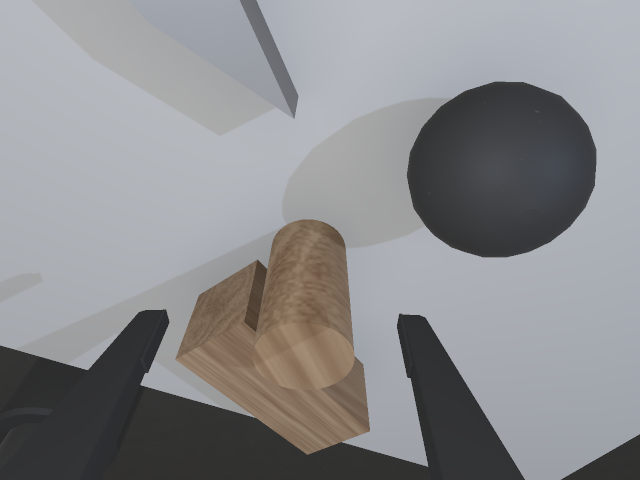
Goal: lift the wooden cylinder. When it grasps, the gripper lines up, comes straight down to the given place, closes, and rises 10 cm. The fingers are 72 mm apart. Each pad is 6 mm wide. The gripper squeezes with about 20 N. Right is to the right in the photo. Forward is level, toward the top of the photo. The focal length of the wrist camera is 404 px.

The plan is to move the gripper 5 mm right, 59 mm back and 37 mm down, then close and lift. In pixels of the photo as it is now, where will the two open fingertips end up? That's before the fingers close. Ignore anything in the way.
(229, 350) and (382, 352)

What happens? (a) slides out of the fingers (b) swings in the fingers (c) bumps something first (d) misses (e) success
a
